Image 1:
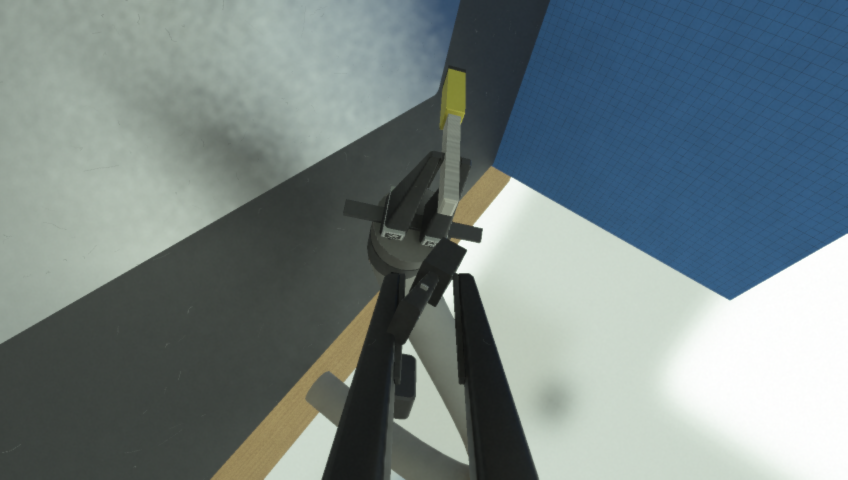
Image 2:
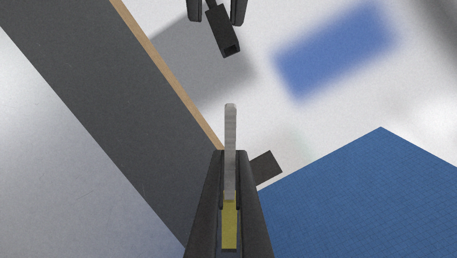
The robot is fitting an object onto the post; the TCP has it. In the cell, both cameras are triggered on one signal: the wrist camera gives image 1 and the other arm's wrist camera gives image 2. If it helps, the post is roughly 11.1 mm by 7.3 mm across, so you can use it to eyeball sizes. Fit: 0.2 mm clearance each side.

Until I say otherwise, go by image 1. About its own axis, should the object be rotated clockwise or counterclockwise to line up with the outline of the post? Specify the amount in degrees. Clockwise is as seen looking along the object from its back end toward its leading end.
counterclockwise, 2.8°

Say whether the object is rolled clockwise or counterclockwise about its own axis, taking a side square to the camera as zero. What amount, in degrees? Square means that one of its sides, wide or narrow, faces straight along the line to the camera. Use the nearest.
counterclockwise, 7.3°

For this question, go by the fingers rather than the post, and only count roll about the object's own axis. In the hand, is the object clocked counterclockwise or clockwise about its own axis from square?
clockwise

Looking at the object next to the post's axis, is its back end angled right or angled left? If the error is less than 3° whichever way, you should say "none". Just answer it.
left

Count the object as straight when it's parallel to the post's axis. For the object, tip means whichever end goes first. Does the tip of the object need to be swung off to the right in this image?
No.

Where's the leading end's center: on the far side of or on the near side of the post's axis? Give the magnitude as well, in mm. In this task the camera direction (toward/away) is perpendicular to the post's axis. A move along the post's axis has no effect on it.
near side, 5 mm

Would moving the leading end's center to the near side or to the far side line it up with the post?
far side

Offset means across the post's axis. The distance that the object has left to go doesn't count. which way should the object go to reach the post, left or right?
left

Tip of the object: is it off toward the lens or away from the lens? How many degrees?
Away from the lens, 28.4°
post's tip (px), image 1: (447, 209)
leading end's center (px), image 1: (448, 257)
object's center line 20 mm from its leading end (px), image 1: (432, 279)
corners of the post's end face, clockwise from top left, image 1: (445, 202), (454, 204), (449, 215), (440, 213)
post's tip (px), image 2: (230, 104)
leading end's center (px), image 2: (230, 50)
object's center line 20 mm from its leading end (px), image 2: (218, 20)
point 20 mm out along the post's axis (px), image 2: (230, 71)
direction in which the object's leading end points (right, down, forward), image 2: [0.36, 0.93, -0.06]
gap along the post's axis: 32 mm
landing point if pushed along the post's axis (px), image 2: (230, 102)
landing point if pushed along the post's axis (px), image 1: (450, 201)

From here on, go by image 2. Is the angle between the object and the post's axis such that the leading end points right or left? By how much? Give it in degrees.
right, 21.9°

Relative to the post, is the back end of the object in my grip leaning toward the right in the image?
No
